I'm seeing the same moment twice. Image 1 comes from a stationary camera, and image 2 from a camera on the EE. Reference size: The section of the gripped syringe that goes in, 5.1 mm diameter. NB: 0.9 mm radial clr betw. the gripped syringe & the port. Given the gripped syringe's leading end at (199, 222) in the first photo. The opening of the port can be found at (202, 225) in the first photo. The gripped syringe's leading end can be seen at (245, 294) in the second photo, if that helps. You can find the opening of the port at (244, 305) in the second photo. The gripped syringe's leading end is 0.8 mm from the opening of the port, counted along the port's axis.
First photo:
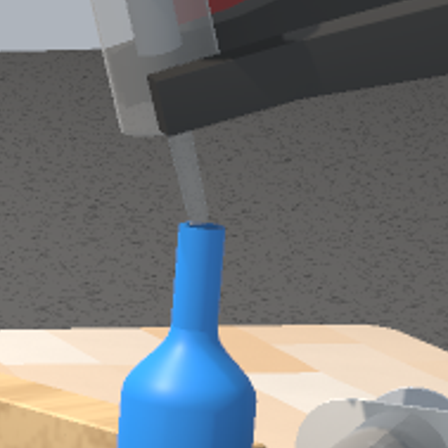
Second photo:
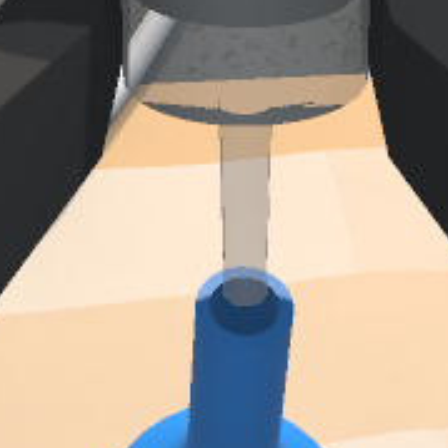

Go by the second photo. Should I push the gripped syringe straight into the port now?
No. Swing the gripped syringe's top 4 degrees right and 18 degrees closer to the camera, pivoting on its lower end. Then guide it straight in.
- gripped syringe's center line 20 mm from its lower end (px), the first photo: (178, 131)
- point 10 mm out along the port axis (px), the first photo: (206, 178)
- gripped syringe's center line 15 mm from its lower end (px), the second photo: (245, 154)
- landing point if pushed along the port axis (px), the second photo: (244, 300)
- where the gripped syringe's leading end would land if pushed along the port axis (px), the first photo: (199, 225)
